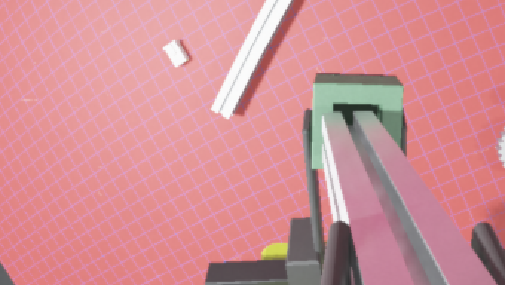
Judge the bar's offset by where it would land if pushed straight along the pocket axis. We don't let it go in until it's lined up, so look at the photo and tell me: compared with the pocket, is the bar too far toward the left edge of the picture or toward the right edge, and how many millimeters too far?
Toward the left edge, 3.2 mm

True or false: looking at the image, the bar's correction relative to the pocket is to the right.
True

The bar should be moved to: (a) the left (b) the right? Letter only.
b

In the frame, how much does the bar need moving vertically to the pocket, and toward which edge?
1.4 mm, toward the top edge

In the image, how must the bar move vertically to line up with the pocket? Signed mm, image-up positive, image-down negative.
+1.4 mm

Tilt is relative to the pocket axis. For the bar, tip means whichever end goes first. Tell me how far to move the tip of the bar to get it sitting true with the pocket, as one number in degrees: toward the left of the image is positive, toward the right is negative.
-4°

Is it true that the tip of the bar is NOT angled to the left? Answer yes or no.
no

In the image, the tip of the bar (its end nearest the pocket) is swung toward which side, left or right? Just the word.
left
